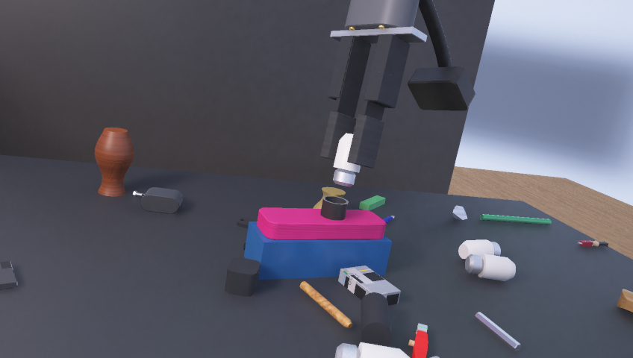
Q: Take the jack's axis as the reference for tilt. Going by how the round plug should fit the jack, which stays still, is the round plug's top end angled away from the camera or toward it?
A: The top end is angled 14 degrees away from the camera.
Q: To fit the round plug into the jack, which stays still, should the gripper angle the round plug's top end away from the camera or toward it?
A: Angle the top end 14 degrees toward the camera.
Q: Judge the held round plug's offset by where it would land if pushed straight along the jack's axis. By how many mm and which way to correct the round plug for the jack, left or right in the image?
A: 3.5 mm left
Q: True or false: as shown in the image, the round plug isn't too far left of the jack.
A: True
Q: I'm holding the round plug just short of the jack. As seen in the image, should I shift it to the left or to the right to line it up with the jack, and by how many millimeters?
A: To the left, 3.5 mm
